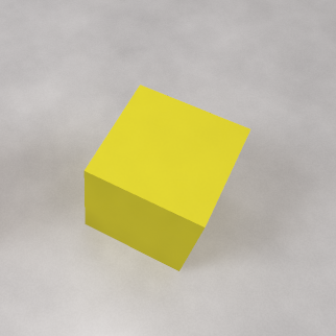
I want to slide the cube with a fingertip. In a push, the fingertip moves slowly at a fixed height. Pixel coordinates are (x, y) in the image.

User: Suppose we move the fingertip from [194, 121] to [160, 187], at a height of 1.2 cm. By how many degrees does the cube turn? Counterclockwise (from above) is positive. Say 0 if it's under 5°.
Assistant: 0
